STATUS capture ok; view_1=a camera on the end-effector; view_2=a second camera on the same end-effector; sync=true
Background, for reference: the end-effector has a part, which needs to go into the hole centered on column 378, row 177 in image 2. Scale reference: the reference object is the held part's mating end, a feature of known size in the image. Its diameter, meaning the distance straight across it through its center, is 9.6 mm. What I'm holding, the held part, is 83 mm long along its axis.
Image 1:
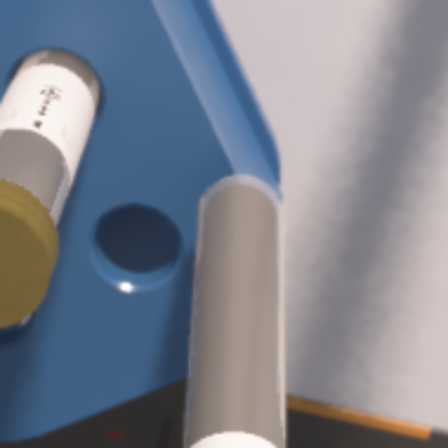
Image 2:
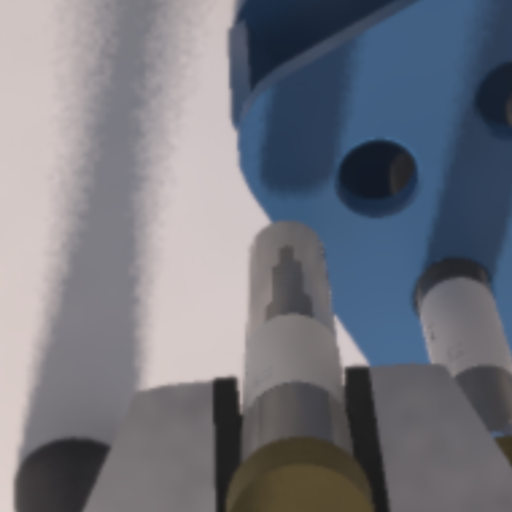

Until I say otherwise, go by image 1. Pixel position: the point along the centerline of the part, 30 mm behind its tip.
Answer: (236, 389)
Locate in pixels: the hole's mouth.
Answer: (135, 248)
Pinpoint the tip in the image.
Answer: (240, 207)
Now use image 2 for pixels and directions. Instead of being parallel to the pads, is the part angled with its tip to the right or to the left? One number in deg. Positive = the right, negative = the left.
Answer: 1
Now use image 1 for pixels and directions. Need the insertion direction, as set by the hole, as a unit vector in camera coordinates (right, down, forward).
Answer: [0.01, -0.51, 0.86]
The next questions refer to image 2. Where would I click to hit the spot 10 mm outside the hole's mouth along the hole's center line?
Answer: (386, 214)
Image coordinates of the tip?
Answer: (286, 255)
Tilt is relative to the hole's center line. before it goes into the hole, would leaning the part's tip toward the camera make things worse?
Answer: no
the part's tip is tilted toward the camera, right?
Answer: no
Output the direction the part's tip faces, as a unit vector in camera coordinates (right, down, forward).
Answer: [-0.07, -0.20, 0.98]
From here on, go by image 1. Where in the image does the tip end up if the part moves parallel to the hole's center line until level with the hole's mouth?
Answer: (241, 192)
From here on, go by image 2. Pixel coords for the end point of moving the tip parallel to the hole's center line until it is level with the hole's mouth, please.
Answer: (285, 239)
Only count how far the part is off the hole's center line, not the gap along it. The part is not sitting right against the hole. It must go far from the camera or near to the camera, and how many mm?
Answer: Near to the camera, by 6.5 mm.
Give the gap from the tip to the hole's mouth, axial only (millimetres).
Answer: 4.4 mm
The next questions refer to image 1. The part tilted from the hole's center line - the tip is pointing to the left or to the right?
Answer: Left
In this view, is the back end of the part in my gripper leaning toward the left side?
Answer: No
